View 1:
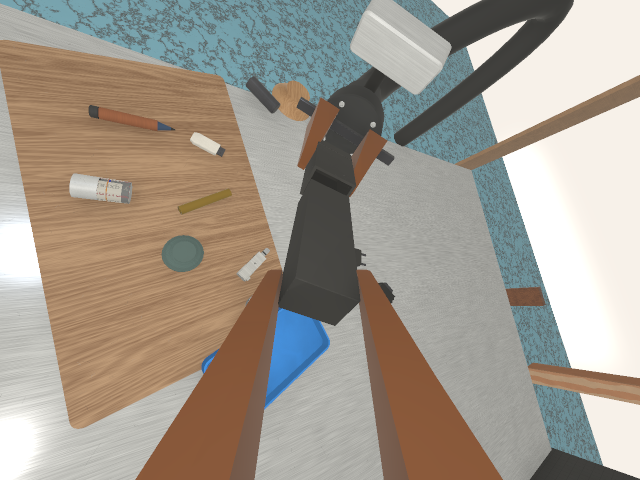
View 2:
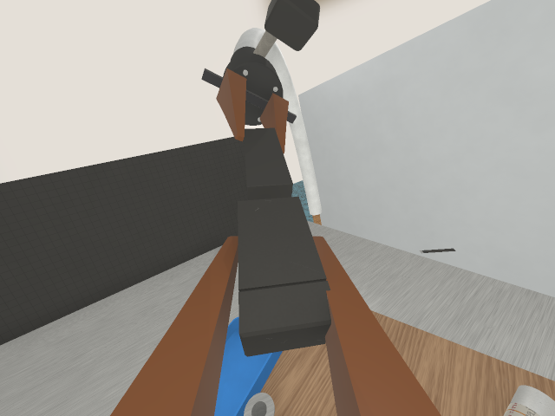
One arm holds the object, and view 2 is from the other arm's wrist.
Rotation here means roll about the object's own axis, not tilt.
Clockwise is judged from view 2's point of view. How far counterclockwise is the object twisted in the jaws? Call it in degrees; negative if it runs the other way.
27.0

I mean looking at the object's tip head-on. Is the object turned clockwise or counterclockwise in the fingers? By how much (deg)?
27.0° counterclockwise
